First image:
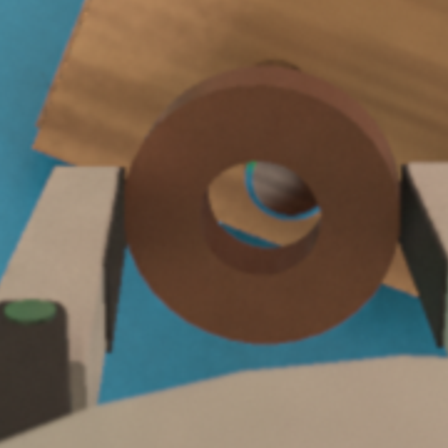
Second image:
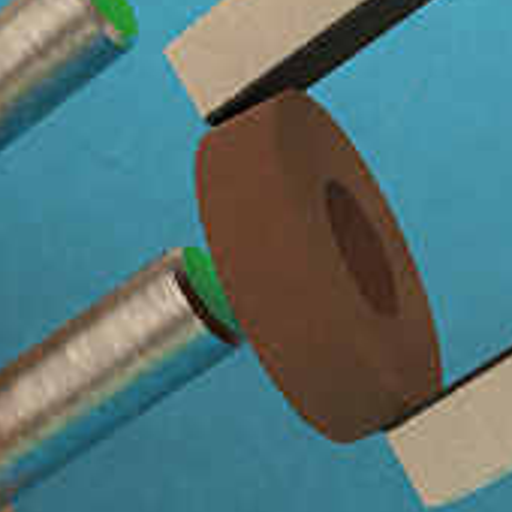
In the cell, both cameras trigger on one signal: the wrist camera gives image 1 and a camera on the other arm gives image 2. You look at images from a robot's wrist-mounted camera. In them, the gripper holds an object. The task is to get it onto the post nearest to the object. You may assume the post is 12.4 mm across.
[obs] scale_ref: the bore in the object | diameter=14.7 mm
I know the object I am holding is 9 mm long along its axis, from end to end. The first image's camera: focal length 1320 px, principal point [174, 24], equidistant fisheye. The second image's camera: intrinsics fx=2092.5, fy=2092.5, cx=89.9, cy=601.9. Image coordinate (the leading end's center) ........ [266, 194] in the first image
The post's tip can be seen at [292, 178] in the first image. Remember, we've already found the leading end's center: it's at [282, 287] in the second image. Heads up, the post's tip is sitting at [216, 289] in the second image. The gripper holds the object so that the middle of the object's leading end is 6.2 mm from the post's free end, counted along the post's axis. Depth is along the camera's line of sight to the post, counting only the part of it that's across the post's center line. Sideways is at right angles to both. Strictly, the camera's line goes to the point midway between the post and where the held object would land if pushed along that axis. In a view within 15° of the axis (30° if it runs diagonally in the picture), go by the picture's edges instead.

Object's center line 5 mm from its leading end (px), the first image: [262, 208]
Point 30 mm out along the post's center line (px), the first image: [310, 261]
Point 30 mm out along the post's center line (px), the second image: [465, 115]
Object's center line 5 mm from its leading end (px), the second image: [327, 266]
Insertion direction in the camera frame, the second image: [-0.75, 0.48, 0.46]
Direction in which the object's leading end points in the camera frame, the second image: [-0.83, 0.35, 0.44]
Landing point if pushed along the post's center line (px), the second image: [234, 320]
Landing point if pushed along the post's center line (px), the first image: [264, 179]
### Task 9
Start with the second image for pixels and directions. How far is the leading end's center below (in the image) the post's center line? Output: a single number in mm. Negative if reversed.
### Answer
3.6
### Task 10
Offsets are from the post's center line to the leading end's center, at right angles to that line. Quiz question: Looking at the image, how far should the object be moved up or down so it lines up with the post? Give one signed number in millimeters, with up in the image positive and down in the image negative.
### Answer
+3.6 mm
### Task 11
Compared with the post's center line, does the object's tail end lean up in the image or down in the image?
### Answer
Down
